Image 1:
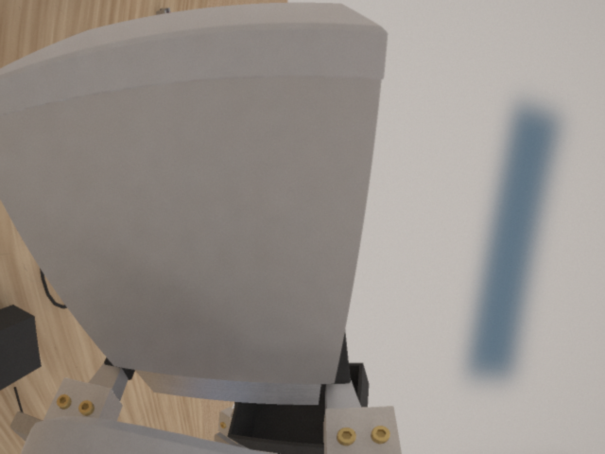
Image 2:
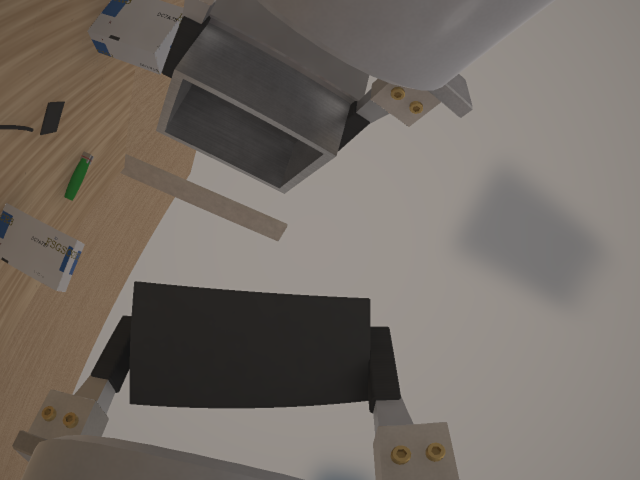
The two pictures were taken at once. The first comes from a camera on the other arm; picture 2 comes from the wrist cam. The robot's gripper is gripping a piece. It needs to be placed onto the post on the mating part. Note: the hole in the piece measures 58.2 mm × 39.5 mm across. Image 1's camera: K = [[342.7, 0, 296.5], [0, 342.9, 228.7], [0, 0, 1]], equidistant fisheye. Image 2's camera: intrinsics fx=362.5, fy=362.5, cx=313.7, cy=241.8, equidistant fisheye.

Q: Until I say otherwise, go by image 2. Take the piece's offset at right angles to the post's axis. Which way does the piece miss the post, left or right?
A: right
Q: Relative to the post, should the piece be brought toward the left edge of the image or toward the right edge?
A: It should be brought toward the left edge.
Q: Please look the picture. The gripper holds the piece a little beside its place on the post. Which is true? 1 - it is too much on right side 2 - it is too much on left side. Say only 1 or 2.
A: 1
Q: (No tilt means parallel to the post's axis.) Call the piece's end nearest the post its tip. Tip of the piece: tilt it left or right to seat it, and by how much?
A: Right by 15°
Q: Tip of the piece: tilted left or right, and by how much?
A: Left by 15°
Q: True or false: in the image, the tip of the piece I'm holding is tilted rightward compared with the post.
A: False
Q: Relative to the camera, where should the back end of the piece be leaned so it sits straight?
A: Toward the camera
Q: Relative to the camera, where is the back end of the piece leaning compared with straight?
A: Away from the camera
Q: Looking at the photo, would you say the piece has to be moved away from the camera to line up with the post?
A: No
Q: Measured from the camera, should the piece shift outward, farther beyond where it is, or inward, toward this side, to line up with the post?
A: Inward
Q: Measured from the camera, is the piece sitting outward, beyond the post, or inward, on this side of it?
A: Outward
